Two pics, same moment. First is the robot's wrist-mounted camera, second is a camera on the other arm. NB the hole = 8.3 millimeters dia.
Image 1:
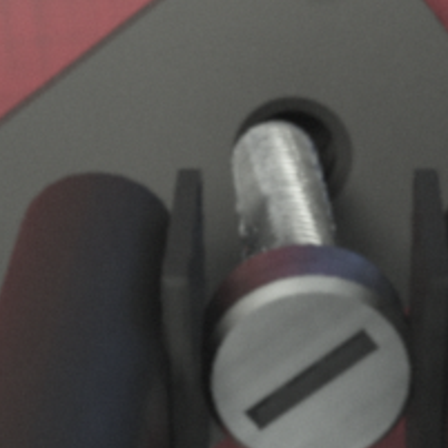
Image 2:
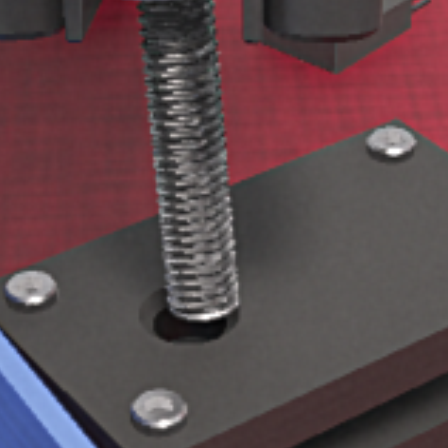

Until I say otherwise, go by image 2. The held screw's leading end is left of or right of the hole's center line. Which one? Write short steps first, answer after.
Leading end at (203, 305), hole at (189, 313)
Gap along the axis ≈ 0.8 mm
Pushed straight in, it lands at (204, 311)
Its miss has a component of 14.7 px right
Scale that way ≈ 9.07 px/mm
Offset = 14.7 / 9.07 = 1.6 mm
So: Right
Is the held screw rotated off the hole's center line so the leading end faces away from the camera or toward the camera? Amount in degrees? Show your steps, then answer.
If it were straight, the held screw would be seen about 54° from end-on
It's seen about 64° from end-on
Its tail end leans 64 - 54 = 10° away from the camera, so its leading end points toward the camera
So: 10° toward
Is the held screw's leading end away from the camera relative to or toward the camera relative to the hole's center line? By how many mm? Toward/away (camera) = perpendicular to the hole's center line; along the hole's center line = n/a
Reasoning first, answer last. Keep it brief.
Leading end at (203, 305), hole at (189, 313)
Gap along the axis ≈ 0.8 mm
Pushed straight in, it lands at (204, 311)
Its miss has a component of 0.8 px away from the camera
Scale that way ≈ 5.48 px/mm
Offset = 0.8 / 5.48 = 0.1 mm
So: 0.1 mm away
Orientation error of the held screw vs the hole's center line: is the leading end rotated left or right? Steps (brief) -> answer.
Leading end at (203, 305)
30 mm back along its center line: (178, 35)
If it were straight, that would be at (198, 56)
The difference has a component of 19.8 px left
At about 10.05 px/mm, that's 19.8 / 10.05 = 2.0 mm
Its tail end leans asin(2.0 / 30) = 4° that way, so its leading end points right
So: Right
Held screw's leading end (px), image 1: (275, 160)
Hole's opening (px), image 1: (292, 156)
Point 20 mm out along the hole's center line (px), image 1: (290, 203)
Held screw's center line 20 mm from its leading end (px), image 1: (289, 249)
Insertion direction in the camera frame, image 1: [0.00, -0.23, 0.97]
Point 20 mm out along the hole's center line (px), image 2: (185, 154)
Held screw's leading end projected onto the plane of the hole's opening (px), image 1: (275, 158)
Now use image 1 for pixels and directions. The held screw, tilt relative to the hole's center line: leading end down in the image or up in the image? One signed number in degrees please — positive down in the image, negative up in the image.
-10
